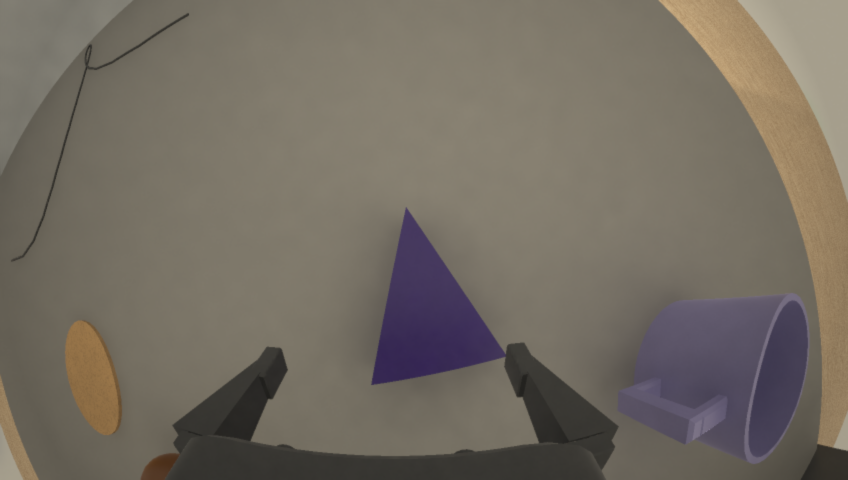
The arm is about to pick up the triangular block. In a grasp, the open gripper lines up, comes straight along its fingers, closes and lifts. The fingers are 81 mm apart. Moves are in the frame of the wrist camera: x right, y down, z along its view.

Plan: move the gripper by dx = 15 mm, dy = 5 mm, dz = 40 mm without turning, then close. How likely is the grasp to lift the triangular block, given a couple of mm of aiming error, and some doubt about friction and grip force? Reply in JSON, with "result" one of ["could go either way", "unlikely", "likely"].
{"result": "likely"}

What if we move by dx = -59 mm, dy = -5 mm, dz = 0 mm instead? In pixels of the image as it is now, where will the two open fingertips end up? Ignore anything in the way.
(173, 328) and (340, 342)

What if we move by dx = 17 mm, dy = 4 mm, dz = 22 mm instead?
(343, 353) and (529, 344)

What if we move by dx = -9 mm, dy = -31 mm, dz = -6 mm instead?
(251, 279) and (488, 275)

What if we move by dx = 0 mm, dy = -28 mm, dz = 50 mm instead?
(322, 272) and (482, 268)

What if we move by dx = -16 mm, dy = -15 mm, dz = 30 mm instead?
(278, 303) and (454, 301)

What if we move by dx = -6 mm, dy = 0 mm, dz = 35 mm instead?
(302, 332) and (473, 330)

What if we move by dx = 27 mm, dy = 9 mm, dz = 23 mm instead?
(367, 364) and (548, 351)

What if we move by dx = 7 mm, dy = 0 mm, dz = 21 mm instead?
(319, 343) and (508, 337)
